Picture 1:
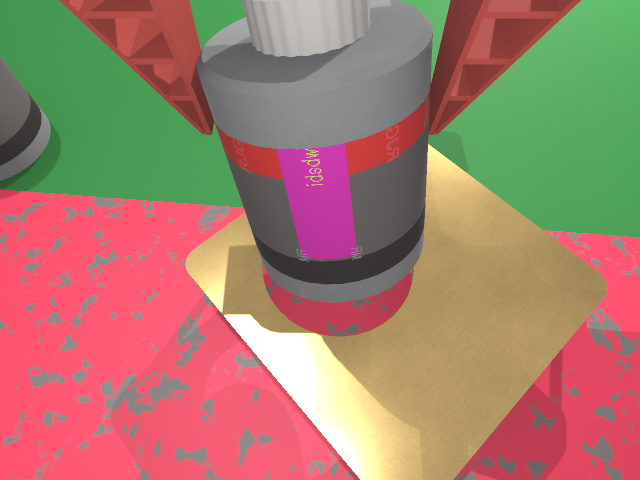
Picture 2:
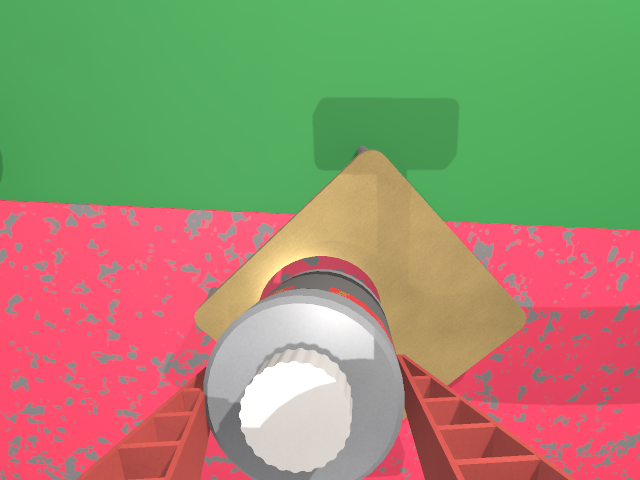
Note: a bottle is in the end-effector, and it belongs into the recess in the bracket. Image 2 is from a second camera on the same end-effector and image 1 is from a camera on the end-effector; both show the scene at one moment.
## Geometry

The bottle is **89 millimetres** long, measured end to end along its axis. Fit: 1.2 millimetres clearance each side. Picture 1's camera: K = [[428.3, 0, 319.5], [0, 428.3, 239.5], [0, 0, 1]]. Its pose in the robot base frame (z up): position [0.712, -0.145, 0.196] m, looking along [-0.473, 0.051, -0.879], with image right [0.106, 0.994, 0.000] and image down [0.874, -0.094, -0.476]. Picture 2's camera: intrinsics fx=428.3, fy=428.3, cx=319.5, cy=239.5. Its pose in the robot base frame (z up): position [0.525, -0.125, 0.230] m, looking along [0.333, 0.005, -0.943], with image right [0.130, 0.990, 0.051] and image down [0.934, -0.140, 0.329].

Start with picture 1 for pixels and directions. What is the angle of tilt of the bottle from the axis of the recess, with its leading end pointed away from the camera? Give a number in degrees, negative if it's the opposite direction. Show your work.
If it were straight, the bottle would be seen about 28° from end-on
It's seen about 45° from end-on
Its tail end leans 45 - 28 = 17° away from the camera, so its leading end points towards the camera
=> -17
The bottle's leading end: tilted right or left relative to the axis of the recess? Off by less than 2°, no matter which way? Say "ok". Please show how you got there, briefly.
Leading end at (340, 240)
50 mm back along its center line: (324, 124)
If it were straight, that would be at (348, 156)
The difference has a component of 28.1 px left
At about 3.41 px/mm, that's 28.1 / 3.41 = 8.2 mm
Its tail end leans asin(8.2 / 50) = 9° that way, so its leading end points right
=> right
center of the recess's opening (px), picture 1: (337, 261)
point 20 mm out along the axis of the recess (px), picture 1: (339, 239)
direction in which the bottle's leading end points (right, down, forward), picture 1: [0.14, 0.71, 0.69]
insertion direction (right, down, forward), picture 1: [0.00, 0.48, 0.88]
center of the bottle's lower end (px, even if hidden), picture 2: (323, 332)
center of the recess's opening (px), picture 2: (319, 313)
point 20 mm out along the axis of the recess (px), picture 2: (322, 334)
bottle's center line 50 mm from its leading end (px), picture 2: (311, 368)
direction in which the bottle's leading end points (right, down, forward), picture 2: [0.09, -0.04, 0.99]
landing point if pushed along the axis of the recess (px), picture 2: (320, 313)
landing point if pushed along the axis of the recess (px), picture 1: (339, 261)
